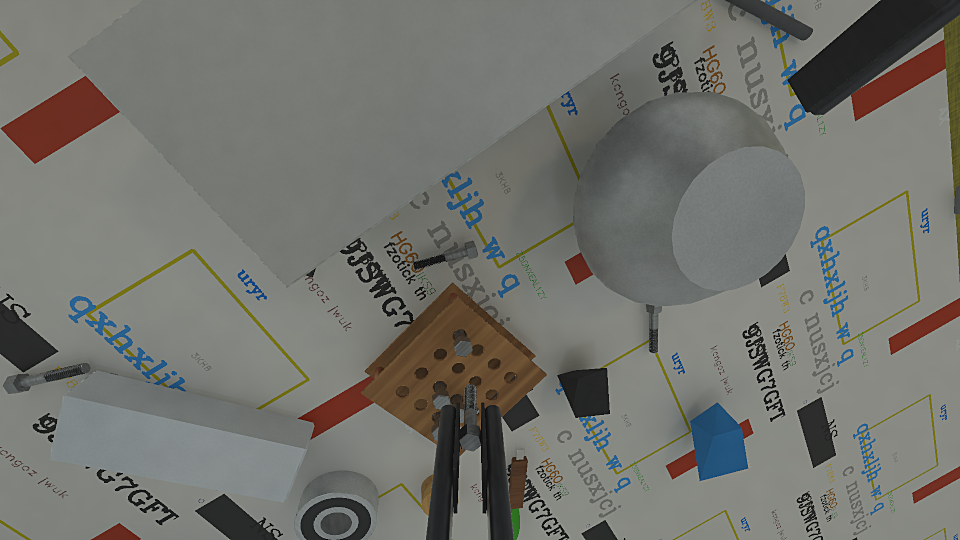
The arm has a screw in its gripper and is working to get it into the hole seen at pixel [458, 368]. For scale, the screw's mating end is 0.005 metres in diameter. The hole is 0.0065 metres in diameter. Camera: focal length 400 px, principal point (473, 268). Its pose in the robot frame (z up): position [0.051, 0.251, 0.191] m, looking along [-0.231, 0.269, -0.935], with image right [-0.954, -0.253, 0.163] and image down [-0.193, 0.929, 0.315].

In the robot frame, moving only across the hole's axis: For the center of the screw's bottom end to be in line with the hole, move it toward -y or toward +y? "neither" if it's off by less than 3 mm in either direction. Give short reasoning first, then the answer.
Move to the right ≈ -3.2 mm, along [-0.90, -0.44, 0.00]
Move further from the camera ≈ 7.3 mm, along [-0.44, 0.90, 0.00]
y: -3.2 × -0.44 + 7.3 × 0.9 = 8.0 mm
=> +y

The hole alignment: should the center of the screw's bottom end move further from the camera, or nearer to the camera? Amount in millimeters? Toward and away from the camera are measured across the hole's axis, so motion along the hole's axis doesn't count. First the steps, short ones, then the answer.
Tip at (470, 388), hole at (458, 368)
Gap along the axis ≈ 27.8 mm
Pushed straight in, it lands at (461, 354)
Its miss has a component of 12.8 px nearer to the camera
Scale that way ≈ 1.76 px/mm
Offset = 12.8 / 1.76 = 7.3 mm
=> Further, 7.3 mm

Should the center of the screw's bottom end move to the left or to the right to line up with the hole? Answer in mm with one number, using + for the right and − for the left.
-3.2

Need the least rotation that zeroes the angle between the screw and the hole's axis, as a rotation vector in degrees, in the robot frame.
[2, -9, 0]

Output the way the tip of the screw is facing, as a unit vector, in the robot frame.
[-0.16, -0.03, -0.99]

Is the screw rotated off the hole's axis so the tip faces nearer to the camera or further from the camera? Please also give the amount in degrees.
Further, 2°

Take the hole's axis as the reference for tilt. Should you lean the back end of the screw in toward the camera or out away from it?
away

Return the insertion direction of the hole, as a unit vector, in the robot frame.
[0.00, 0.00, -1.00]

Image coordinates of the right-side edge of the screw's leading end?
(476, 387)

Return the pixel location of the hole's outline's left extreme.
(452, 370)

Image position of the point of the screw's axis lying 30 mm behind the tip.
(470, 439)

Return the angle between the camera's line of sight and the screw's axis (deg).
35°

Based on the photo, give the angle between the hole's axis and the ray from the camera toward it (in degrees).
33°

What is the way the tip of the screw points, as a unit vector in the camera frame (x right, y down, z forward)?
[0.00, -0.31, 0.95]

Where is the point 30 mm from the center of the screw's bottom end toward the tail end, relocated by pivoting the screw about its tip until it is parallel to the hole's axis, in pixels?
(483, 439)
